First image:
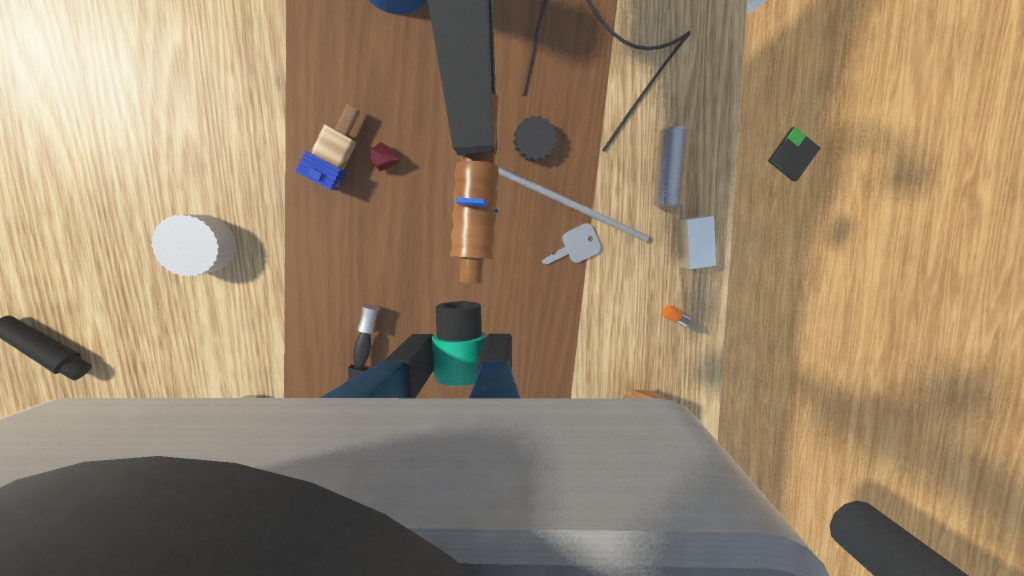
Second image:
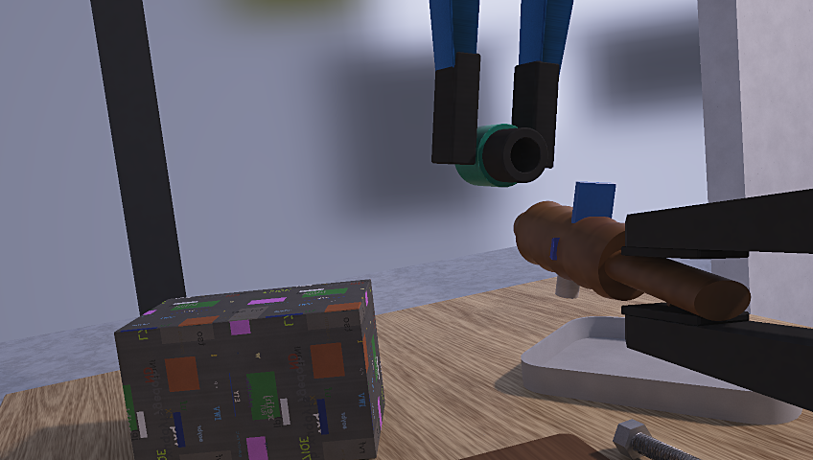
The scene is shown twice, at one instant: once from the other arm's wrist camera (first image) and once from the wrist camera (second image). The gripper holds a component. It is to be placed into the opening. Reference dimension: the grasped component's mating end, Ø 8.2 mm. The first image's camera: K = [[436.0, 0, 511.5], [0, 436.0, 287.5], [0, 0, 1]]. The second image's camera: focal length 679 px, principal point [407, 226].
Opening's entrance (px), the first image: [458, 305]
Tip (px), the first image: [470, 282]
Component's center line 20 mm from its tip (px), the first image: [473, 228]
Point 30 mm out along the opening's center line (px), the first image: [455, 212]
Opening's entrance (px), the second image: [525, 155]
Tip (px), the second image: [526, 226]
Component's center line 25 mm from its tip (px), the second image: [580, 246]
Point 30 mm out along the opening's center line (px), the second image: [600, 154]
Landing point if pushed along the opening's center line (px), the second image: [516, 224]
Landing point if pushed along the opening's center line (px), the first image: [471, 295]

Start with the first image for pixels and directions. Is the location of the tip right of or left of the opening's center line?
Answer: Right

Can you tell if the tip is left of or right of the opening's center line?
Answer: Right

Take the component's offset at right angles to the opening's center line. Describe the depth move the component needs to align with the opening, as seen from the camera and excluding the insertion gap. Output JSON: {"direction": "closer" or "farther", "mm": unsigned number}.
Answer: {"direction": "closer", "mm": 18}

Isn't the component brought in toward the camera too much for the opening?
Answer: No

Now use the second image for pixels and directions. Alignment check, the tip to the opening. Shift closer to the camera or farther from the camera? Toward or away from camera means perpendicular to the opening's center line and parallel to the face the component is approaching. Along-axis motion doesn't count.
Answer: Farther

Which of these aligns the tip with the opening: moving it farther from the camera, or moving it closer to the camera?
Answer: Farther
